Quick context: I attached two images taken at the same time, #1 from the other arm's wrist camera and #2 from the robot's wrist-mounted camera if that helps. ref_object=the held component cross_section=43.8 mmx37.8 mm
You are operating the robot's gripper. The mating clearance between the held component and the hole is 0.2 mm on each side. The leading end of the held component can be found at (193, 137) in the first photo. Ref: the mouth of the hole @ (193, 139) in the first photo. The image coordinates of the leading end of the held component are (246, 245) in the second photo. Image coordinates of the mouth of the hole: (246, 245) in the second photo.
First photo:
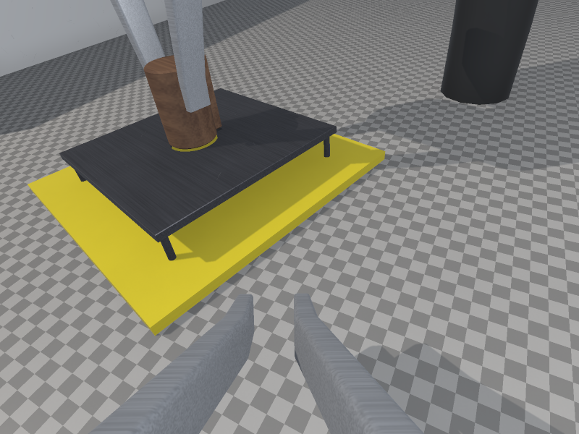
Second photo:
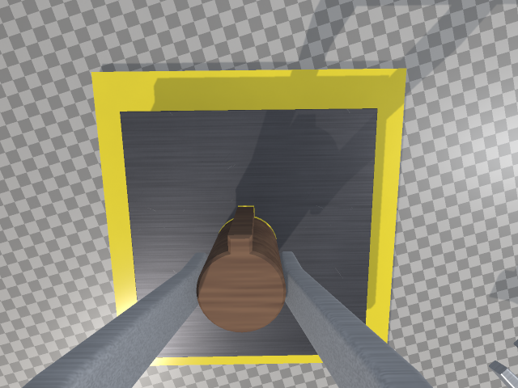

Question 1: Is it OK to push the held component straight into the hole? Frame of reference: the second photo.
Yes. It's lined up and straight, so slide it straight in.
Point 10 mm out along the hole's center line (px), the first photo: (190, 127)
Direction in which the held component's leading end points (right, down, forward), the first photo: [0.08, 0.76, 0.65]
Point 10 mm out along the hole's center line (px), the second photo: (246, 250)
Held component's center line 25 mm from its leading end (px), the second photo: (244, 262)
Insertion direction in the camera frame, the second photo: [-0.01, -0.16, 0.99]
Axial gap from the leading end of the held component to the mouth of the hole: 1.2 mm
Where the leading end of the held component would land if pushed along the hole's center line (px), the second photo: (246, 245)
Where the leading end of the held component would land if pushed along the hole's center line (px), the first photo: (193, 139)
